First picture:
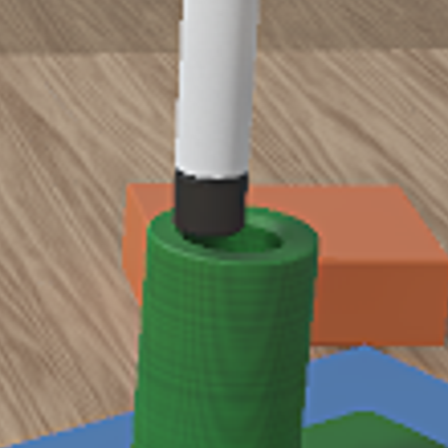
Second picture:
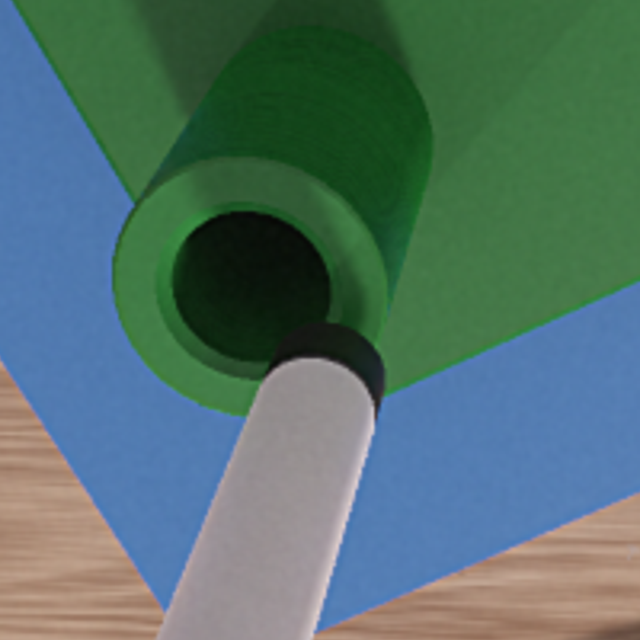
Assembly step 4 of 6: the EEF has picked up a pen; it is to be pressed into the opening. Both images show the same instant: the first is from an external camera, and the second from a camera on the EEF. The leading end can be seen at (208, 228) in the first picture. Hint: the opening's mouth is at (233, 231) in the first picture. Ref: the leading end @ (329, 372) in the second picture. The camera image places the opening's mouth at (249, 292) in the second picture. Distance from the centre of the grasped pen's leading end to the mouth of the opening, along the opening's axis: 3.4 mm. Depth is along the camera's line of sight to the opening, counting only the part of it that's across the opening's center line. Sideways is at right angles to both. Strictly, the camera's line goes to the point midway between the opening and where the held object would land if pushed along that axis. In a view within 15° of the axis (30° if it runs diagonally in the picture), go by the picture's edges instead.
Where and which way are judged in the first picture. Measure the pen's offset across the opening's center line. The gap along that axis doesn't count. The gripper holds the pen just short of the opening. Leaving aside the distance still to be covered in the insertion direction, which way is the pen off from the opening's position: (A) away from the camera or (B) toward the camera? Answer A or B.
B
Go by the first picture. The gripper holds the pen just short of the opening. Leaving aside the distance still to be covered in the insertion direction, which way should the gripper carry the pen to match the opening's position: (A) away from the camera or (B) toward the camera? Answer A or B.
A
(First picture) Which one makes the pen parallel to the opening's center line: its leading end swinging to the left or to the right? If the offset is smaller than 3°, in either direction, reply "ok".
ok
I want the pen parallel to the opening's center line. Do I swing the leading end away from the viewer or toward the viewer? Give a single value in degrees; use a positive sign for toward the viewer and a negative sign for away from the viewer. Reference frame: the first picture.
0
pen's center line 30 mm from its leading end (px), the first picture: (219, 22)
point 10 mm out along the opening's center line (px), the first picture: (239, 165)
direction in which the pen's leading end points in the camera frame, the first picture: [-0.02, 0.94, 0.34]
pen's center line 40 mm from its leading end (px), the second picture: (256, 580)
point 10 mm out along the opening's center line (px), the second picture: (231, 332)
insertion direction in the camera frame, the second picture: [-0.02, -0.48, 0.88]
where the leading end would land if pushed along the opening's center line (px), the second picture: (334, 358)
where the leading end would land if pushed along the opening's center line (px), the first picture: (206, 251)
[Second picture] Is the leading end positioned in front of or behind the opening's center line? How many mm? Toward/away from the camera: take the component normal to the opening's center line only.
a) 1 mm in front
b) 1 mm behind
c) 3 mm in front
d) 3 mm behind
d
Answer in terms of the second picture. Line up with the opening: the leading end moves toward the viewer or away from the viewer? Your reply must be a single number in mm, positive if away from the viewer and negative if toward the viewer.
-3
